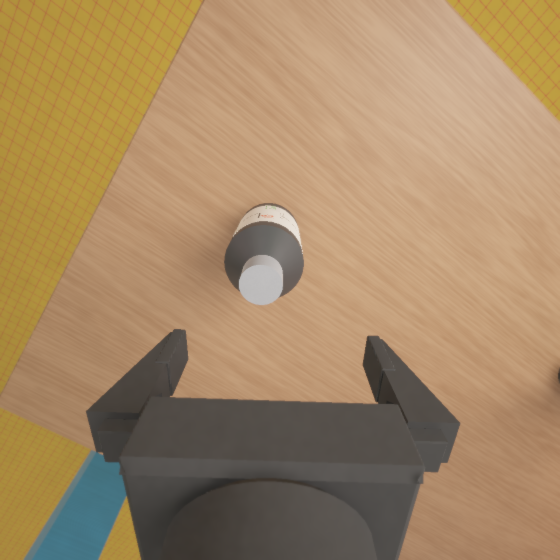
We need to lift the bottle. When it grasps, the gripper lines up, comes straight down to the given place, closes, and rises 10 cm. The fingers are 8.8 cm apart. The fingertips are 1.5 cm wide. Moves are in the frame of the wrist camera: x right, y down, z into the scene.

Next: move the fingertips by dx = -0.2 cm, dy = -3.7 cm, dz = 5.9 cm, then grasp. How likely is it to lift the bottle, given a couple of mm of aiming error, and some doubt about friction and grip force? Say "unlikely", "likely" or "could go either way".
likely

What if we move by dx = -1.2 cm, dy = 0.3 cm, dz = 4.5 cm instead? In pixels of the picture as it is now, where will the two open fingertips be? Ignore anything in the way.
(188, 336) and (327, 340)

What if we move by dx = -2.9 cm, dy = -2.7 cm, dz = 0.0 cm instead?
(128, 291) and (305, 297)

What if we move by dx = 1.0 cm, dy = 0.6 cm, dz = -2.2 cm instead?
(196, 369) and (401, 376)

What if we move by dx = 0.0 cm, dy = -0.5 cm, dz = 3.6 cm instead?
(204, 324) and (349, 329)

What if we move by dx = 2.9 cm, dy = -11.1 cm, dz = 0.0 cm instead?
(246, 121) and (423, 127)

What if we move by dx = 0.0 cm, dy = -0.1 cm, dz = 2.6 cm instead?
(200, 334) and (352, 339)

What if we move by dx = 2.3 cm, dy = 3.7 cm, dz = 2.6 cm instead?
(240, 399) and (392, 404)
